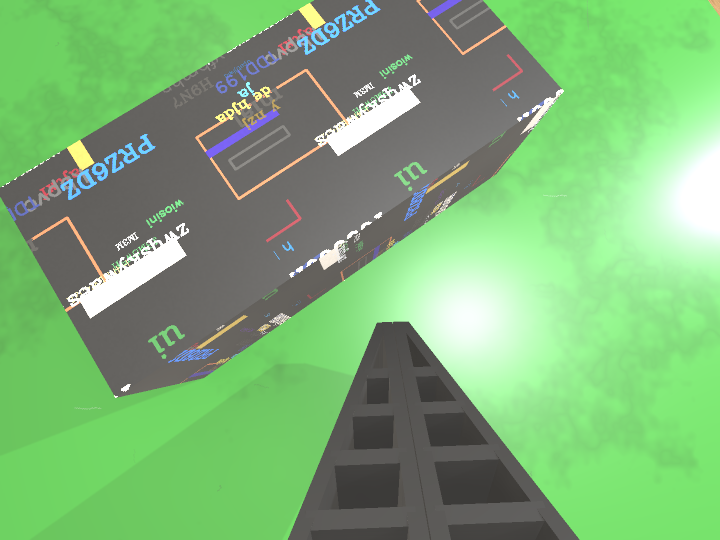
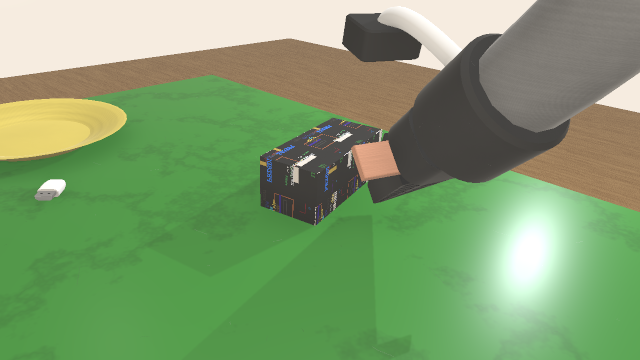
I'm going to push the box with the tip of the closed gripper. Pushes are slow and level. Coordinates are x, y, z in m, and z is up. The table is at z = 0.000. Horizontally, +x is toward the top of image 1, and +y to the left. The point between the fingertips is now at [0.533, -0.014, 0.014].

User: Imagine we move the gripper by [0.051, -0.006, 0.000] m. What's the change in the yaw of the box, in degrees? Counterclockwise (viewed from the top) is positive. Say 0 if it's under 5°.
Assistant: 17

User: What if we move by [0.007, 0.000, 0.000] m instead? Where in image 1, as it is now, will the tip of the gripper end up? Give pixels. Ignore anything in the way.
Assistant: [391, 322]

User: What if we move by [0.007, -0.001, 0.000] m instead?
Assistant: [395, 320]

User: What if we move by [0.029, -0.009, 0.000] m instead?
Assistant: [420, 249]
